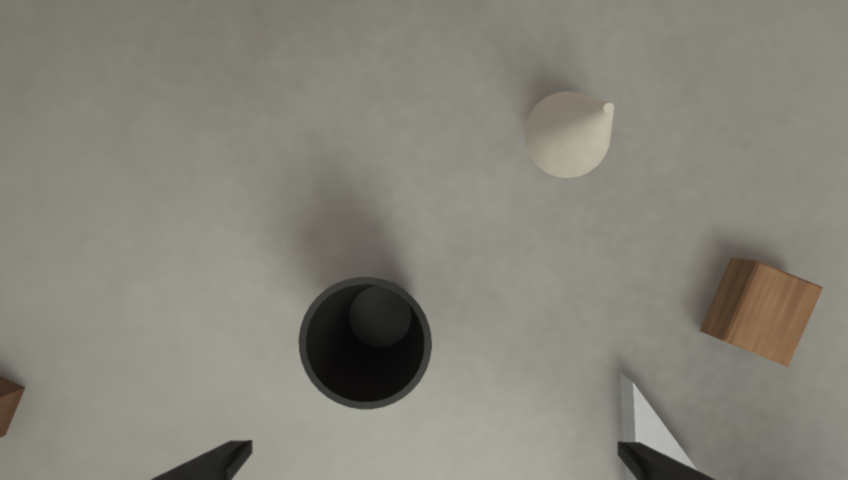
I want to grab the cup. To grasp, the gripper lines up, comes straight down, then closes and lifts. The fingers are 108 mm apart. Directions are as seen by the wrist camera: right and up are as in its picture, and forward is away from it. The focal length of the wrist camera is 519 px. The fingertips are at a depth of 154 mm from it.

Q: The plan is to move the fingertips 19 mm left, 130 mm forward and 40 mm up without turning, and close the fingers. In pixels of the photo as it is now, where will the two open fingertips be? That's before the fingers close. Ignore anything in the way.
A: [295, 279] and [492, 279]

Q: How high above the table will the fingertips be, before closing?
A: 40 mm

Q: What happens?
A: It slips out as the fingers close.
